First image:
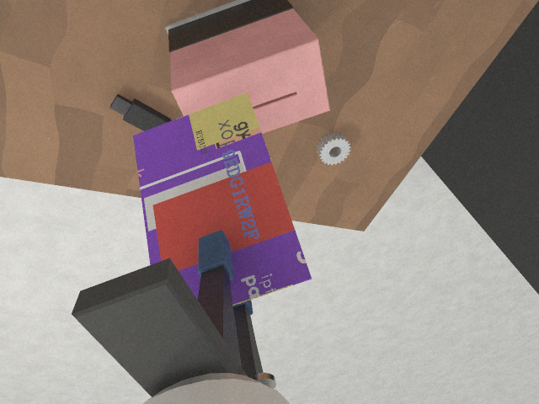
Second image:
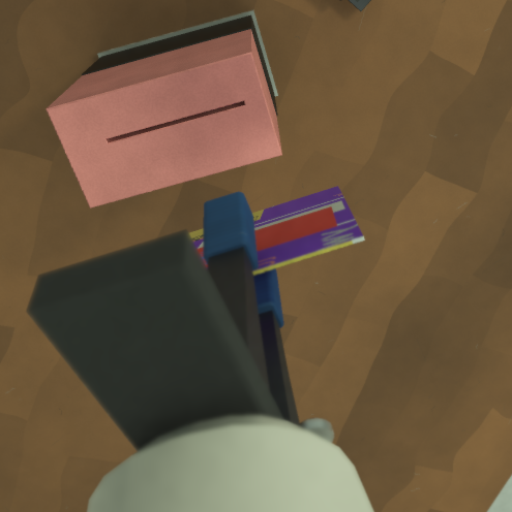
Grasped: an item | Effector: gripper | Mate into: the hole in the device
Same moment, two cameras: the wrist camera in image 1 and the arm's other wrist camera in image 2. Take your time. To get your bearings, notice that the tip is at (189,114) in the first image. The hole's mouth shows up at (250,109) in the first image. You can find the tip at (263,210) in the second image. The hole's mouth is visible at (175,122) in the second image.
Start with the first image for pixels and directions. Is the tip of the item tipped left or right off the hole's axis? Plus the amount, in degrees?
Left, 2 deg

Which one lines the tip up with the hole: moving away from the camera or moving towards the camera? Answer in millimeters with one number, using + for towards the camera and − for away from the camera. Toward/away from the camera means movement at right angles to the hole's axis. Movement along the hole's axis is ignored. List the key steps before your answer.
The first image: tip at (189,114), hole at (250,109)
The second image: tip at (263,210), hole at (175,122)
Let g be the gap along the axis, d the offset away from the first image's camera, and s the offset to the right in the first image
s ≈ -29.4 mm
In the first image it looks -6.4 mm out along the axis: 0.5 g + 0.86 d + 0.12 s = -6.4
In the second image it looks 18.4 mm out along the axis: 0.33 g - 0.82 d + 0.47 s = 18.4
Solving: g = 36.5 mm, d = -24.6 mm
Answer: -24.6

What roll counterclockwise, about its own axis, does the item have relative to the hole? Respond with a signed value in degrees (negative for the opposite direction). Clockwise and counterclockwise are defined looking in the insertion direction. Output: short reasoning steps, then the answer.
Across its tip, its midline runs from (136,134) to (244,93)
Matched to the hole, that would run from (135,133) to (245,95)
So it's rolled about 2° counterclockwise
Answer: 2

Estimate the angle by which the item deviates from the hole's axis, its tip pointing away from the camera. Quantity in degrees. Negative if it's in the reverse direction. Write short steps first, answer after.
If it were straight, the item would be seen about 29° from end-on
It's seen about 47° from end-on
Its back end leans 47 - 29 = 18° away from the camera, so its tip points towards the camera
Answer: -18
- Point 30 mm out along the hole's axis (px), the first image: (260,138)
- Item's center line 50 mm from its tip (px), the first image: (212,212)
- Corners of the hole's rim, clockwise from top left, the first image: (205,123), (295,92), (296,94), (206,126)
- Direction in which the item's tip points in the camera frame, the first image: [-0.27, -0.84, 0.47]
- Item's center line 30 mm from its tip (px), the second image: (256,226)
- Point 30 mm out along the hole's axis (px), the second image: (165,150)
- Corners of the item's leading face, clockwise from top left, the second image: (192,231), (334,187), (335,189), (192,234)
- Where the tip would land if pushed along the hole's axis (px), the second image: (261,170)
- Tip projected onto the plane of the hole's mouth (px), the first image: (186,78)
